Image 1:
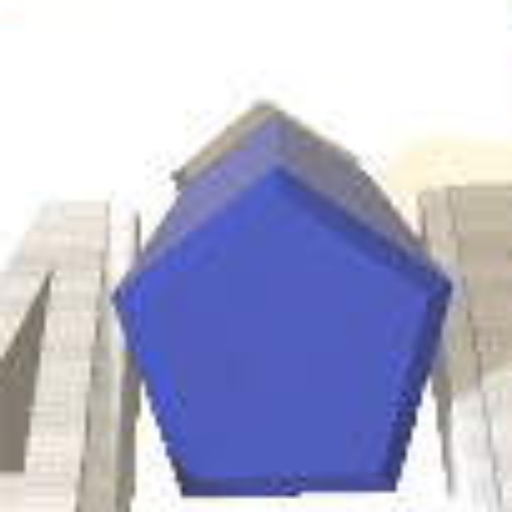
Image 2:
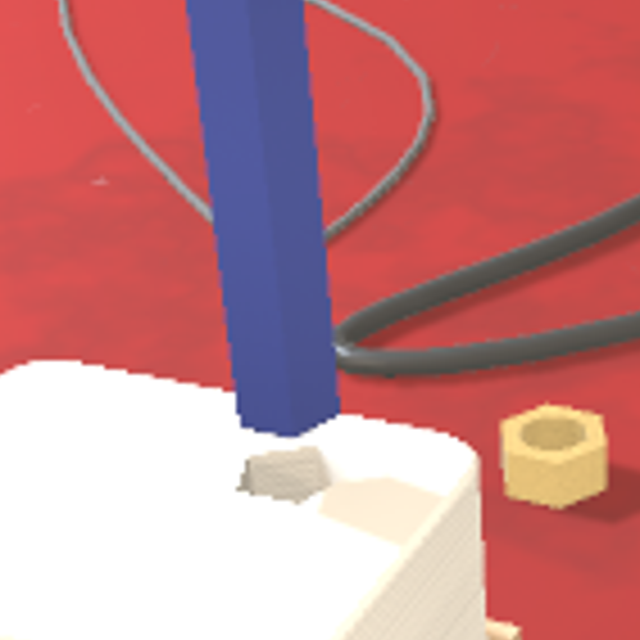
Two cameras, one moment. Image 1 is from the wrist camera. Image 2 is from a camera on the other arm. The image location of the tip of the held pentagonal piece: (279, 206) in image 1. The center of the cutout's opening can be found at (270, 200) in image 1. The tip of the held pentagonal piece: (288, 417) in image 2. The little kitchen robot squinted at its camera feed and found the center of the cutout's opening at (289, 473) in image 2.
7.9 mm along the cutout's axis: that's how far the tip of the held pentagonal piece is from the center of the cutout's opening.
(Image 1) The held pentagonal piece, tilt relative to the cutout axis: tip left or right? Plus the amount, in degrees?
0 degrees
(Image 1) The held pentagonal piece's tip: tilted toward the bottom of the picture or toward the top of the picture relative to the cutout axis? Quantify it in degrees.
0 degrees
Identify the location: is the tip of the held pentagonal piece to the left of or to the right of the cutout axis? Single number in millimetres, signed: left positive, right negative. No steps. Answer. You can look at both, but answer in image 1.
-0.6
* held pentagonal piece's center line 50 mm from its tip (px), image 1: (282, 283)
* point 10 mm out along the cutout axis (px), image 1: (270, 210)
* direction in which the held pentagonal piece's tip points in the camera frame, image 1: [0.00, 0.07, 1.00]
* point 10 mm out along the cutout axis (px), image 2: (281, 401)
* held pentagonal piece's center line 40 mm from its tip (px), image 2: (253, 94)
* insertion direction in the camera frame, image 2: [0.04, 0.77, 0.64]
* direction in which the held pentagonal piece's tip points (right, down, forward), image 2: [0.04, 0.77, 0.64]
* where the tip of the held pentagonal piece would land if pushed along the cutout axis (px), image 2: (294, 474)
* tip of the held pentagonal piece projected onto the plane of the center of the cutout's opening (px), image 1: (279, 198)
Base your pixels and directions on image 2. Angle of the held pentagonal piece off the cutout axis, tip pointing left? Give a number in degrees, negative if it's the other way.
0
